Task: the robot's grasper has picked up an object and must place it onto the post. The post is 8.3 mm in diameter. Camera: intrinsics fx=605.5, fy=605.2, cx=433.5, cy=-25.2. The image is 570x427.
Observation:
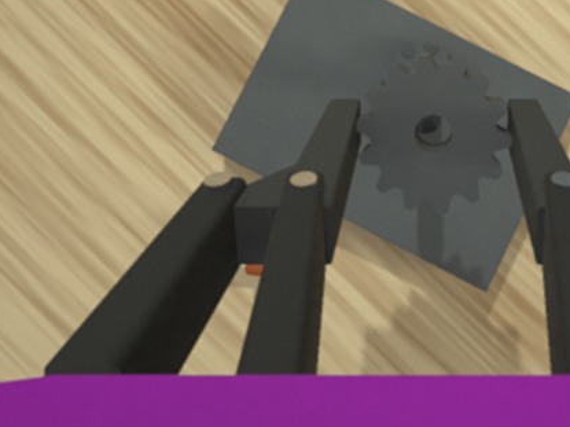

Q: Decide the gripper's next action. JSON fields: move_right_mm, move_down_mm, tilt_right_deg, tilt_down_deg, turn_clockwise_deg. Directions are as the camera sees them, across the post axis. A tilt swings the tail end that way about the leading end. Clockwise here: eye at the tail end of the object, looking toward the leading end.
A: {"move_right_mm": -2.6, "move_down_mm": 0.8, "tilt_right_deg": 2, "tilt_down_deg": 0, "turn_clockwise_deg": 0}
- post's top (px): (425, 118)
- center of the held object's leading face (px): (434, 126)
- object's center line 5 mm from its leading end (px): (433, 130)
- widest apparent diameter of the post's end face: 31 px
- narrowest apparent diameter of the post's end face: 30 px
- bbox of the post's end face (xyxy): [410, 103, 440, 134]
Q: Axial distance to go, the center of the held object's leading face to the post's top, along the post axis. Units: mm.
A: Hard to tell when looking along the axis: about 8 to 26 mm. A look from the side would settle it.
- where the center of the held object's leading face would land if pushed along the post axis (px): (435, 115)
